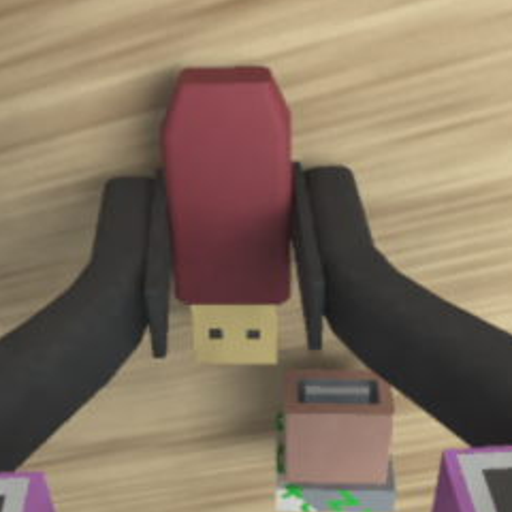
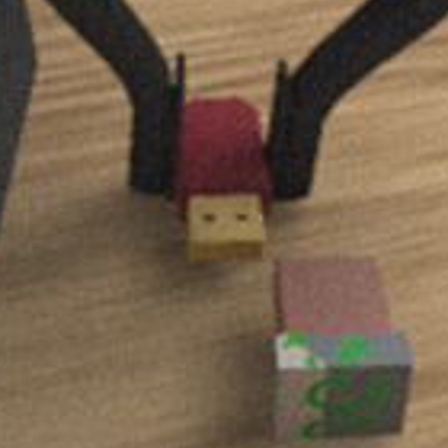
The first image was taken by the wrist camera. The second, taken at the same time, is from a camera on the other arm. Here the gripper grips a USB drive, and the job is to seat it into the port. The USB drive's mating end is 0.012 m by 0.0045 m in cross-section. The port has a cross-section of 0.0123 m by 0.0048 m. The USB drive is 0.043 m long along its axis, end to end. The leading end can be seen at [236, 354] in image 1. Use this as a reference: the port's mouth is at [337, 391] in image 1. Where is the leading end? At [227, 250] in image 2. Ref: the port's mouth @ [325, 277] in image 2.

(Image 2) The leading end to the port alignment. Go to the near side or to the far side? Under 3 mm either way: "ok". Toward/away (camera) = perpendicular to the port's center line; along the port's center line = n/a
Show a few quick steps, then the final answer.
Image 2: leading end at [227, 250], port at [325, 277]
Image 1: leading end at [236, 354], port at [337, 391]
Let g be the gap along the axis, d the offset away from image 2's camera, and s the offset to the right in image 2
s ≈ -15.0 mm
In image 2 it looks 6.5 mm out along the axis: 0.72 g - 0.7 d - 0.04 s = 6.5
In image 1 it looks 4.0 mm out along the axis: 0.66 g + 0.75 d - 0.02 s = 4.0
Solving: g = 7.0 mm, d = -1.2 mm
Answer: ok
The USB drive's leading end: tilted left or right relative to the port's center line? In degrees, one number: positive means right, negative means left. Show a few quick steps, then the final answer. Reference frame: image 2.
Leading end at [227, 250]
30 mm back along its center line: [219, 147]
If it were straight, that would be at [219, 135]
The difference has a component of 2.0 px left
At about 5.47 px/mm, that's 2.0 / 5.47 = 0.4 mm
Its back end leans asin(0.4 / 30) = 1° that way, so its leading end points right
Answer: 1
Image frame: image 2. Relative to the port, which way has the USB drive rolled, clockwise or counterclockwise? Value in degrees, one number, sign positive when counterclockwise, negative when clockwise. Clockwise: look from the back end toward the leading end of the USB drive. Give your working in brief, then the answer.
Across its leading end, its midline runs from [189, 251] to [264, 249]
Matched to the port, that would run from [189, 251] to [264, 250]
So it's rolled about 0°
Answer: 0
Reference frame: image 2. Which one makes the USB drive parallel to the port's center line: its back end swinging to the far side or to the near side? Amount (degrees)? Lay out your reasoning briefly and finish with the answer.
Leading end at [227, 250]
30 mm back along its center line: [219, 147]
If it were straight, that would be at [219, 135]
The difference has a component of 11.8 px to the far side
At about 4.29 px/mm, that's 11.8 / 4.29 = 2.8 mm
Its back end leans asin(2.8 / 30) = 5° that way, so its leading end points to the near side
Answer: near side, 5 deg
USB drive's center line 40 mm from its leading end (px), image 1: [225, 101]
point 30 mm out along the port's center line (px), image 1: [347, 233]
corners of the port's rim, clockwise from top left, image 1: [296, 378], [377, 379], [380, 404], [297, 403]
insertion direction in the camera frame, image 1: [0.04, 0.81, 0.59]
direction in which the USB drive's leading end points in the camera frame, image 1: [0.03, 0.86, 0.51]
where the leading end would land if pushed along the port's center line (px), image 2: [229, 282]
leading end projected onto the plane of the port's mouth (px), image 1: [238, 386]
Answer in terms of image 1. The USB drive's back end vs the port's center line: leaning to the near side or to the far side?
far side
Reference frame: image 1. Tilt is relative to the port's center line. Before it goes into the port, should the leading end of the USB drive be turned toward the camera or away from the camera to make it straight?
away
